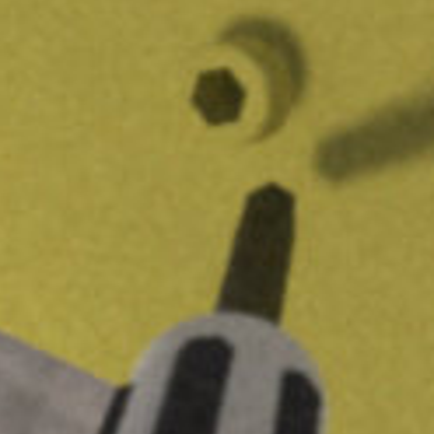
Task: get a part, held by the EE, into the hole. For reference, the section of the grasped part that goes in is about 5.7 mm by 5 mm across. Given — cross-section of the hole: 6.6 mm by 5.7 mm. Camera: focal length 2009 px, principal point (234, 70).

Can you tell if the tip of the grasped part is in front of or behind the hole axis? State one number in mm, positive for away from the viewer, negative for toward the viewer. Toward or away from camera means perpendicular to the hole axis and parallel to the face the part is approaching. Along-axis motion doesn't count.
-3.2
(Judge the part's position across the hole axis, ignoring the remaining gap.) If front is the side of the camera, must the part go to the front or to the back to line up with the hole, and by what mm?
To the back, 3.2 mm.
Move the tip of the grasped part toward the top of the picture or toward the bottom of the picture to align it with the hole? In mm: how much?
up, 12.2 mm
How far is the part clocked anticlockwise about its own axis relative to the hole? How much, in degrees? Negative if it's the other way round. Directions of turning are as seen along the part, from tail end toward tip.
16
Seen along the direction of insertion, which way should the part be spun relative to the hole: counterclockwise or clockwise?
It should be spun clockwise.
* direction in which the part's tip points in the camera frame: [0.08, -0.21, 0.97]
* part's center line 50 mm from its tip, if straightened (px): (14, 310)
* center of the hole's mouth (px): (218, 97)
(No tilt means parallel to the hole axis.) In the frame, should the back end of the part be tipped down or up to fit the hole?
up
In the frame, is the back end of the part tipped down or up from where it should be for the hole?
down
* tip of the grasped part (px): (271, 207)
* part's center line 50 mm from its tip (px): (231, 391)
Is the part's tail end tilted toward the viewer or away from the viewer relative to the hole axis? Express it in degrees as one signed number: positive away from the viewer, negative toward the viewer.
-17
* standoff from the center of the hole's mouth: 3.0 mm
